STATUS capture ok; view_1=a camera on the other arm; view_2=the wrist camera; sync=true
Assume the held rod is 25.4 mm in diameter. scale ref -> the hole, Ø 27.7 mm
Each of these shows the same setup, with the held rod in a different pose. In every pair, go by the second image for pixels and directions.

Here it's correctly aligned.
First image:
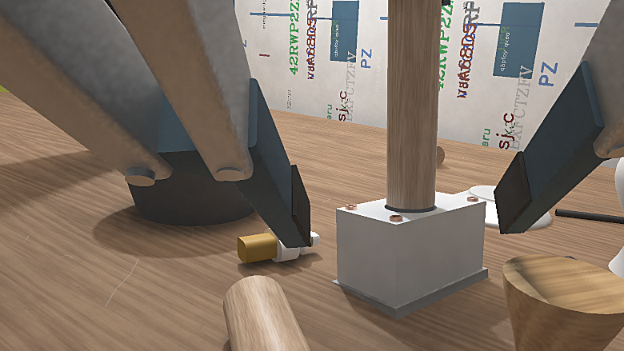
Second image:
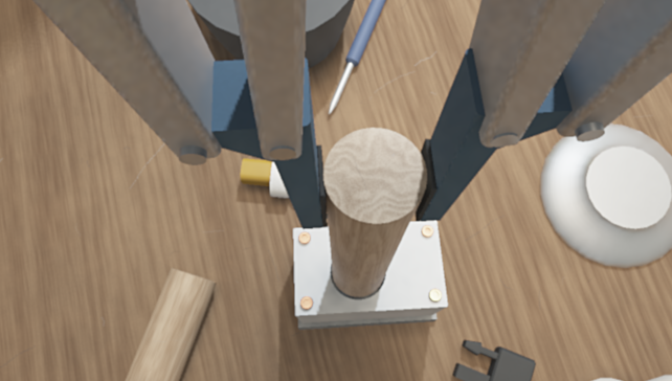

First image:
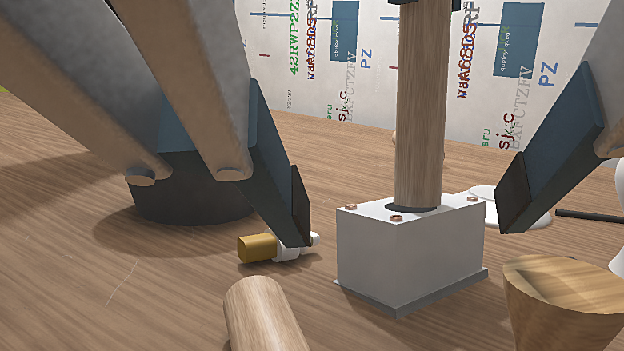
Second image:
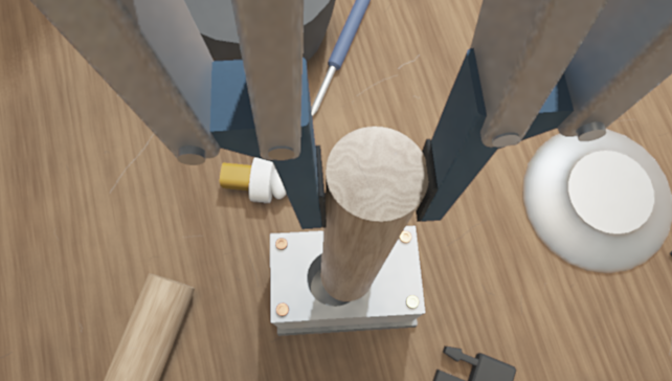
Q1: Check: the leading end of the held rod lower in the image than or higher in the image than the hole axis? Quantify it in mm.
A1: higher, 1.0 mm
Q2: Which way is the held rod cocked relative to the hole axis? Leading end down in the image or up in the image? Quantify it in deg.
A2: down, 1.2 degrees
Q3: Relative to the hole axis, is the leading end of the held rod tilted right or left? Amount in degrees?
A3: left, 2.9 degrees
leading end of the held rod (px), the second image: [347, 275]
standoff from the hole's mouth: 0.8 mm

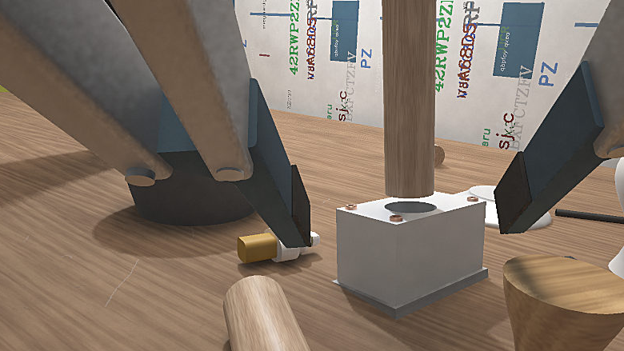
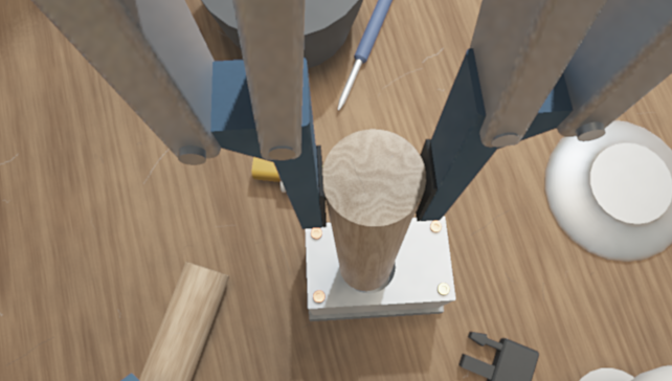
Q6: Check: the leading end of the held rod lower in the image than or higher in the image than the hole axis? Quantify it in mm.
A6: lower, 1.1 mm
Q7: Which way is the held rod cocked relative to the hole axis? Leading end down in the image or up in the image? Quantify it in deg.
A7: up, 0.2 degrees
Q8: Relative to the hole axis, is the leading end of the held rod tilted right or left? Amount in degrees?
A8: right, 1.9 degrees
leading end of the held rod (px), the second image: [365, 265]
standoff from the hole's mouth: 7.9 mm

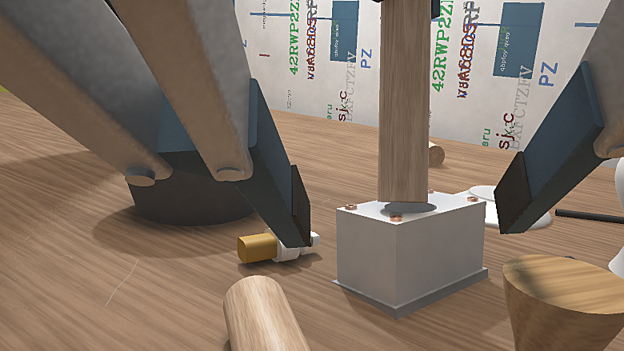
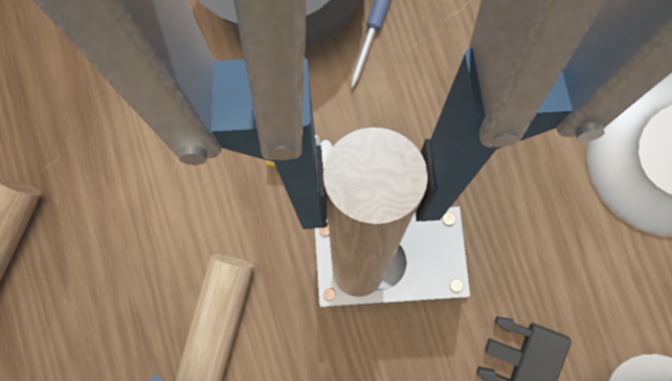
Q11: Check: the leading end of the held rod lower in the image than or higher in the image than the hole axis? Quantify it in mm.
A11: lower, 4.2 mm
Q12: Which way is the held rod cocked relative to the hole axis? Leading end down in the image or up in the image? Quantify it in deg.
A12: down, 10.7 degrees
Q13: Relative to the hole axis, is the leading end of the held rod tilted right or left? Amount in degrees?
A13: left, 10.1 degrees
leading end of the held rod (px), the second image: [358, 270]
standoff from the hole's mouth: 4.7 mm
